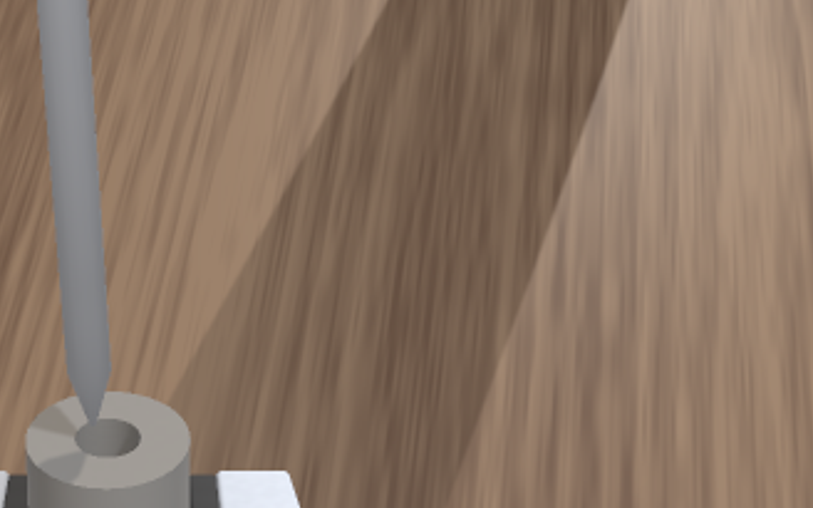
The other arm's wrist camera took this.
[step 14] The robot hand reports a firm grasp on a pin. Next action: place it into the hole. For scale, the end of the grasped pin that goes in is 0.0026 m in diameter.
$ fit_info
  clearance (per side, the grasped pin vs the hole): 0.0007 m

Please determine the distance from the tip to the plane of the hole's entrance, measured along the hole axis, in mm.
1.5

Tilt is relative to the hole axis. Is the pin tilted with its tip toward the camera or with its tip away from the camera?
It's tilted 3° with its tip away from the camera.

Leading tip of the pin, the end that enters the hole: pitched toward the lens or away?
Away

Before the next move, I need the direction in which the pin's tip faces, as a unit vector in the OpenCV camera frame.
[0.04, 0.90, 0.44]

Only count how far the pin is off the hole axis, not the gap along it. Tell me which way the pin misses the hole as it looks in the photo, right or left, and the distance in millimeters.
Left, 0.9 millimeters

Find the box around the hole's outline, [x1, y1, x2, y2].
[74, 418, 140, 457]

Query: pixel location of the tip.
(93, 424)

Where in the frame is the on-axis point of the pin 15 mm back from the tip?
(77, 206)

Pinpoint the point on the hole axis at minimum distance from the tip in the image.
(107, 416)

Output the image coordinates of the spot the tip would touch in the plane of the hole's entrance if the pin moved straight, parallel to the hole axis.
(93, 445)

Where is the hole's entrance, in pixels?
(107, 437)

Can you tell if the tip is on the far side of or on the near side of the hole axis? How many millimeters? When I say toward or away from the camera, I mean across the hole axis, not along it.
0.8 mm to the near side
